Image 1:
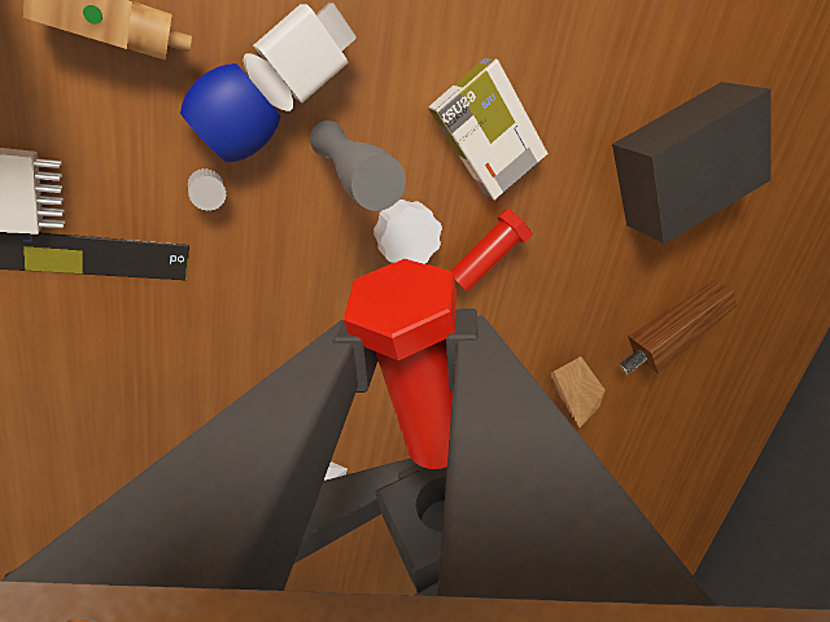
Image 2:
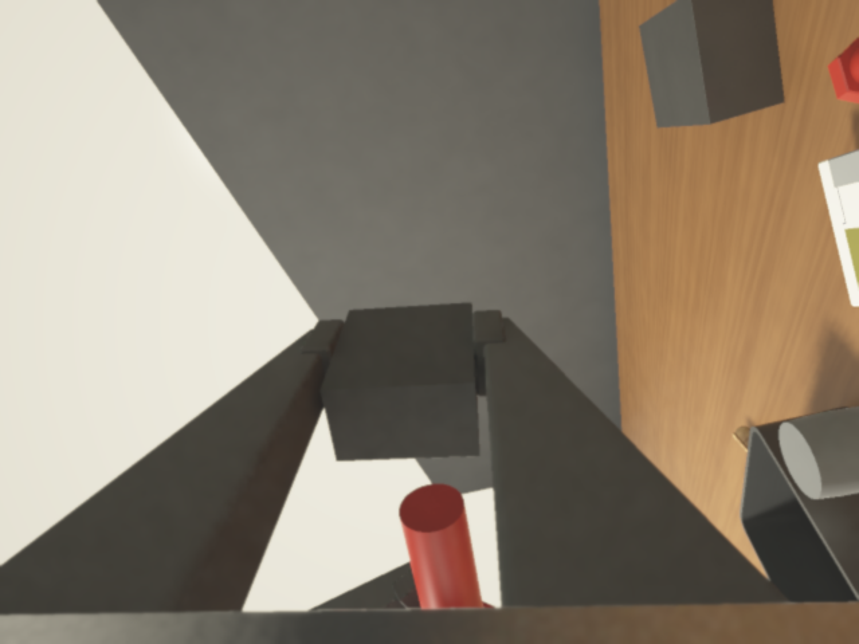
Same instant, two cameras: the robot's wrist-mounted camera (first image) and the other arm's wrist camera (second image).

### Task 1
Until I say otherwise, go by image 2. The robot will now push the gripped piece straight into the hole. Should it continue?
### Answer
No. Swing the gripped piece's tail end 3.6° to the left and 3.6° away from the viewer, pivoting on its leading end. Shift the gripped piece 1.6 mm to the left and 0.5 mm toward the viewer. Then push it straight in.
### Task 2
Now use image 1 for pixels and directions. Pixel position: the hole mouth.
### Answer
[444, 503]
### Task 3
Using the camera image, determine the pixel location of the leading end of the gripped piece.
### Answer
[437, 441]
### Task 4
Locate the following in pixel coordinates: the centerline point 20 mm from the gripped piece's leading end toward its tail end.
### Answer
[423, 389]
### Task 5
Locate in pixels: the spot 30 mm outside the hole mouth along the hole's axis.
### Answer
[436, 444]
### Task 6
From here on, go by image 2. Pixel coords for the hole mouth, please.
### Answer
[411, 409]
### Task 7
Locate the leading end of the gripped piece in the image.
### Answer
[431, 506]
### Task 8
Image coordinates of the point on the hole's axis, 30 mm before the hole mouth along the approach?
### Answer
[425, 512]
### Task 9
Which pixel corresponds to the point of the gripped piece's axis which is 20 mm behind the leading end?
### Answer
[444, 568]
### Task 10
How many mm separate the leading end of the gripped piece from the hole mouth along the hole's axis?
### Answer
29.0 mm
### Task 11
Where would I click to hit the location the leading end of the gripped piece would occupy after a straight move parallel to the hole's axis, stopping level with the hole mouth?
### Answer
[418, 406]
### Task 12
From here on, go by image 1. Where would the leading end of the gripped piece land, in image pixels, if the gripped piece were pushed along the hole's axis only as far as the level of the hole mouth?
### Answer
[444, 498]
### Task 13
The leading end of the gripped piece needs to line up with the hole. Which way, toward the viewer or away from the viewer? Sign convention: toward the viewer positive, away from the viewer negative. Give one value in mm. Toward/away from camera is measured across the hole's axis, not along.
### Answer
1.6
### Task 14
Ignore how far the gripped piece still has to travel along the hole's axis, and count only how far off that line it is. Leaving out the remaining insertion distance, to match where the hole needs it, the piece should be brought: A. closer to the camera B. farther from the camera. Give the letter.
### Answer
A
